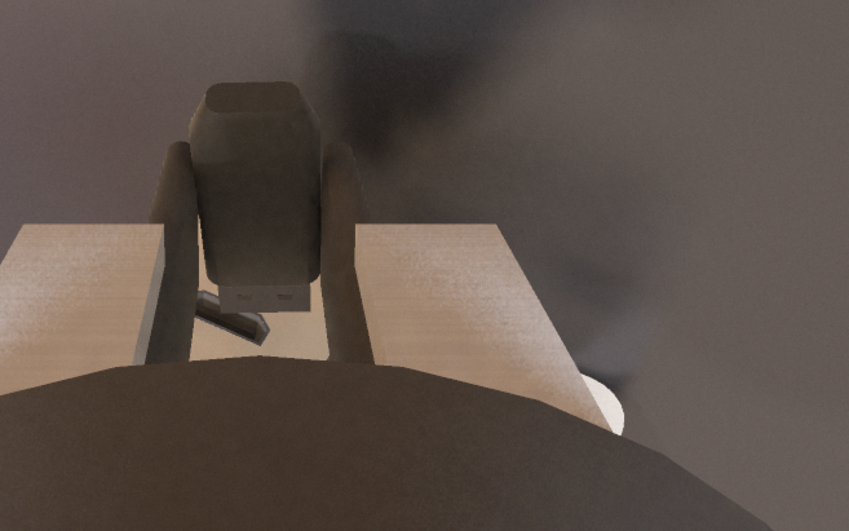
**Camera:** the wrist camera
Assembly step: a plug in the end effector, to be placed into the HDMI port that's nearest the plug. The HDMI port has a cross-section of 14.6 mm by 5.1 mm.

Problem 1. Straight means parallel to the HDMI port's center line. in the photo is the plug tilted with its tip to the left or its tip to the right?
right
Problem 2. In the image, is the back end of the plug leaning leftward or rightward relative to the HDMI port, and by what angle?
Leftward, 9°
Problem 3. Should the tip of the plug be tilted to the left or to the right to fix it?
The tip should be tilted to the left.
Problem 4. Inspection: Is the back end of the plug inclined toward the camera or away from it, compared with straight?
The back end is inclined 8° toward the camera.
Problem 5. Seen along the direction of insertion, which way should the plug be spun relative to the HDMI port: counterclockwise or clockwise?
It should be spun clockwise.
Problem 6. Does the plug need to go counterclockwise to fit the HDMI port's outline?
No
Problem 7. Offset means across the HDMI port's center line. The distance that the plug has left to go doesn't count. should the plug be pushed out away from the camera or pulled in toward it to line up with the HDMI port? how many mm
pushed out away from the camera, 2.8 mm
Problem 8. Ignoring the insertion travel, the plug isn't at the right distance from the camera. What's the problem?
It's too close to the camera.
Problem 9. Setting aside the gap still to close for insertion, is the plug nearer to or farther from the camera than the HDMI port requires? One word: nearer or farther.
nearer
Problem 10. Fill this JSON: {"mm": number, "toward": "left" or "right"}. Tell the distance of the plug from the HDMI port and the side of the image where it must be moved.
{"mm": 6.1, "toward": "left"}
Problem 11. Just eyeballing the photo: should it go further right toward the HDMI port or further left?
It should go further left.
